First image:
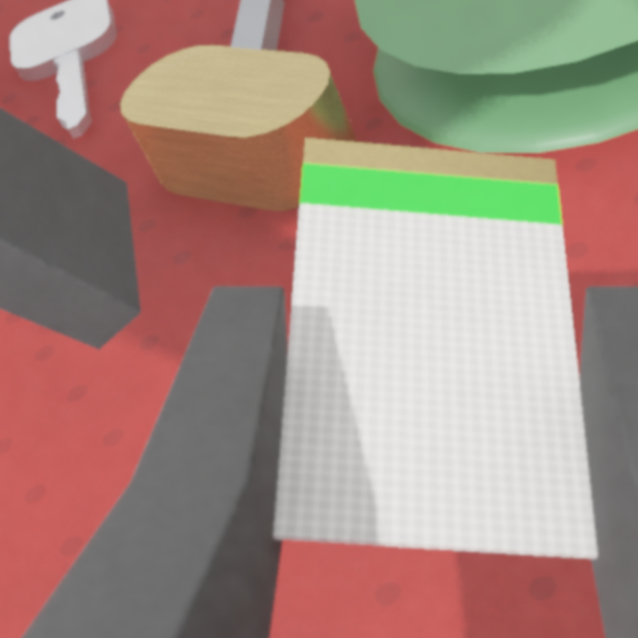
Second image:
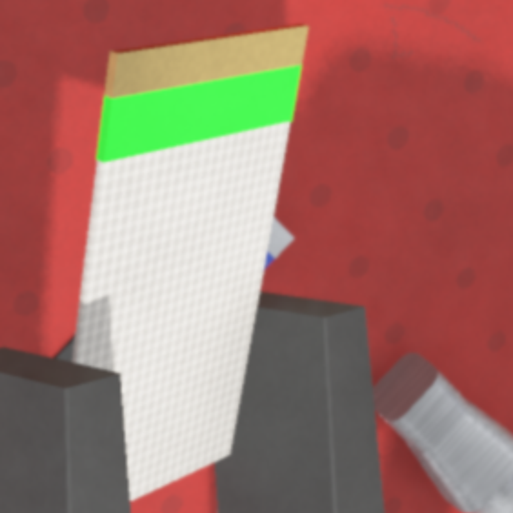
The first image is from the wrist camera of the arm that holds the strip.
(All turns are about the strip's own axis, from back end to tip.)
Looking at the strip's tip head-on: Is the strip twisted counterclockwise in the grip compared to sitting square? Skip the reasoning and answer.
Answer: Yes
